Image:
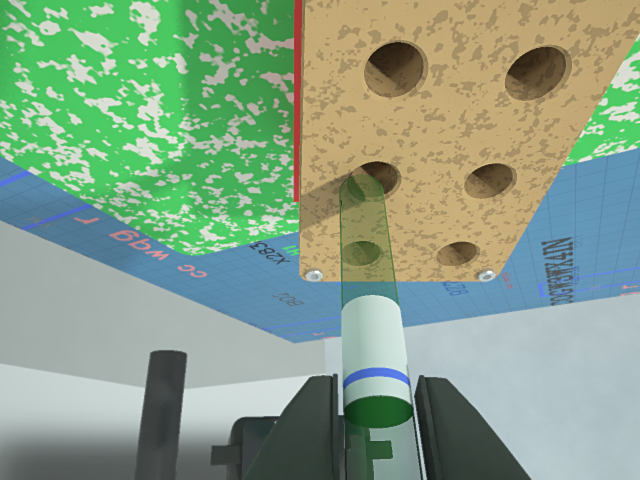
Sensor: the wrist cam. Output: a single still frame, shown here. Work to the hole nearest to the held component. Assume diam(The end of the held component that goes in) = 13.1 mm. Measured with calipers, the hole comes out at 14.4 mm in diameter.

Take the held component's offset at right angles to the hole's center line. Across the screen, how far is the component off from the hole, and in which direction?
4.2 mm to the left
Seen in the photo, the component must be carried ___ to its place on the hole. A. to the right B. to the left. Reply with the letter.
A
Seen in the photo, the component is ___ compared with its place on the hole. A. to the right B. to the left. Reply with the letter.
B
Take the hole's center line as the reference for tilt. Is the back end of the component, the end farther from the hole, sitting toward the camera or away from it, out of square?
Toward the camera
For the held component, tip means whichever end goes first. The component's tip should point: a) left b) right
a
